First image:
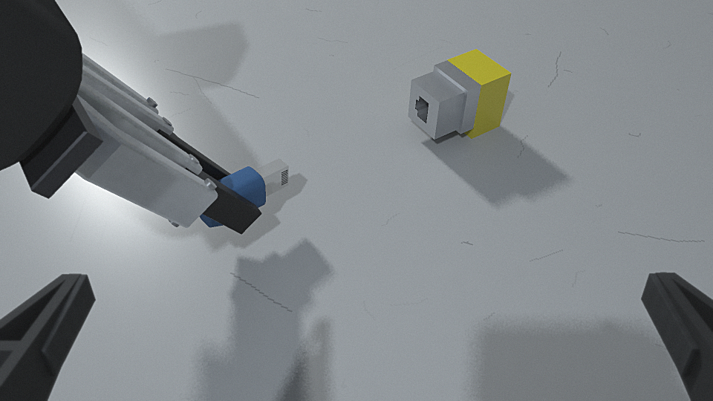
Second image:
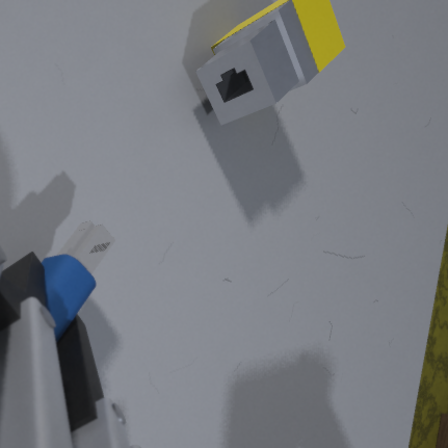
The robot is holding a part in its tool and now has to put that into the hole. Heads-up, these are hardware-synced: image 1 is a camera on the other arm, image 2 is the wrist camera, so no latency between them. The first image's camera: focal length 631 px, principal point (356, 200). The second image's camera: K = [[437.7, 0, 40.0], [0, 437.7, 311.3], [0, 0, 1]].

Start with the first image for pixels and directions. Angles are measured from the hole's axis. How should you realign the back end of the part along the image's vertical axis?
Tilt it up

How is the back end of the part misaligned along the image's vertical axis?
Tilted down

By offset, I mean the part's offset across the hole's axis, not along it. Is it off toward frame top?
No

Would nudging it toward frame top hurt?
No

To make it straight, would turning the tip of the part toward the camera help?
Yes

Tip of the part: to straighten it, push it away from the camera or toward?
Toward

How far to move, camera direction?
5.3 mm away from the camera.

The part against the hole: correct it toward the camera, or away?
away

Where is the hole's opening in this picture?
(422, 109)

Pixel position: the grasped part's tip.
(284, 171)

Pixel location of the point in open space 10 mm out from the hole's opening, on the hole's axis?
(407, 116)

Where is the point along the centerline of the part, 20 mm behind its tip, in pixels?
(247, 189)

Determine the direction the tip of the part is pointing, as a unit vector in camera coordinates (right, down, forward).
[0.74, -0.42, 0.53]

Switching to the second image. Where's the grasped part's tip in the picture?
(97, 234)

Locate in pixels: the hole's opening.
(234, 86)

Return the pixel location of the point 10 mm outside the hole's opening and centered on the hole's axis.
(218, 100)

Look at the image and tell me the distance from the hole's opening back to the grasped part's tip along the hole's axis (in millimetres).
83.1 mm

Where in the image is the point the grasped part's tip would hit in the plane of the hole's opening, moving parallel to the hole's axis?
(245, 97)

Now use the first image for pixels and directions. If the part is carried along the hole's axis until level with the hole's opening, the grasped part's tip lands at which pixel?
(429, 111)
